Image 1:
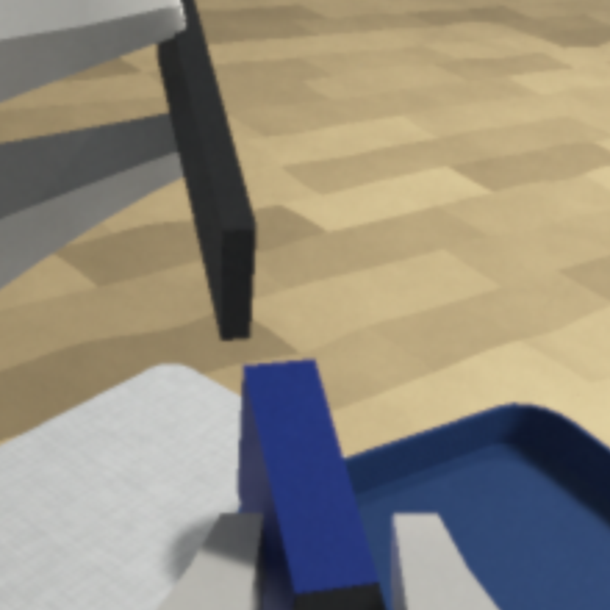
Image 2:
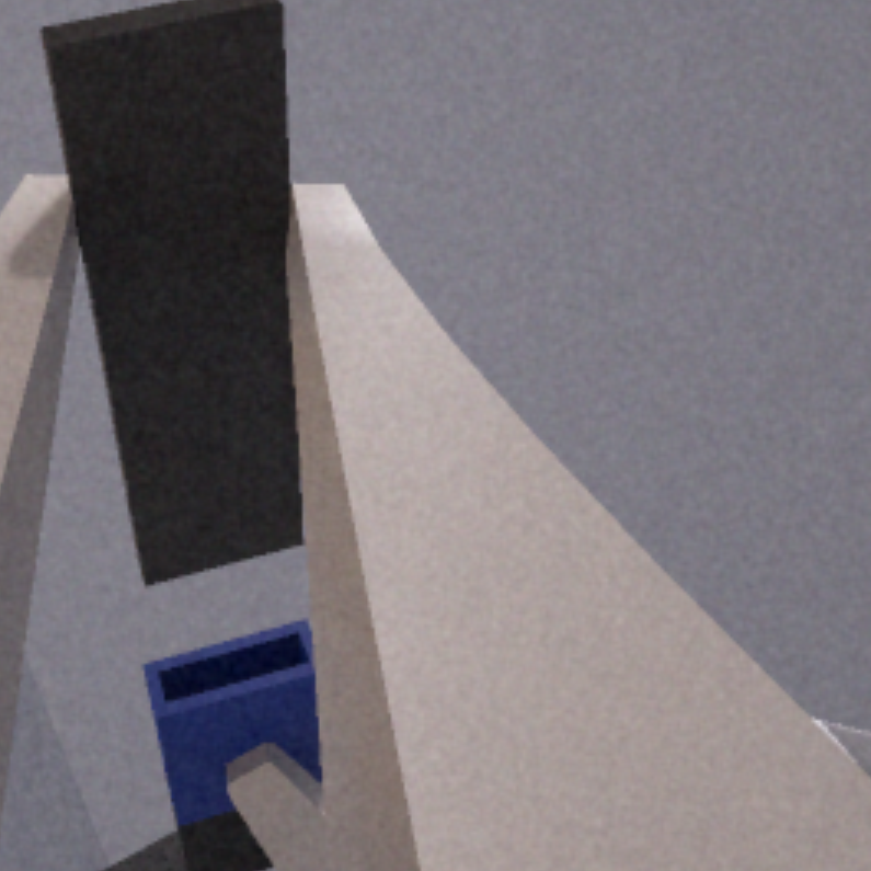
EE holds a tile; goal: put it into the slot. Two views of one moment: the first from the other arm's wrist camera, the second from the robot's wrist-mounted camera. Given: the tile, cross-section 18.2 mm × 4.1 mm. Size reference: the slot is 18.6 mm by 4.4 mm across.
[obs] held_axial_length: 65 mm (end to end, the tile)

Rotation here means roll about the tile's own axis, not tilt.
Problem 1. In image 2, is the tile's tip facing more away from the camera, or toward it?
away
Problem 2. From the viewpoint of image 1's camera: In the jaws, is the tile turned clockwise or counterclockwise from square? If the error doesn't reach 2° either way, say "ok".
clockwise
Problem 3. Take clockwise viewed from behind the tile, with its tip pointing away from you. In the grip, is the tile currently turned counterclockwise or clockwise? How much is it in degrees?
counterclockwise, 15.5°
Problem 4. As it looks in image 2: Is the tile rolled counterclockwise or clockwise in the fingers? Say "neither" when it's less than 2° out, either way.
counterclockwise
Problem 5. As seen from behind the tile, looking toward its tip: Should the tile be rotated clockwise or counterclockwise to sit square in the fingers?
clockwise
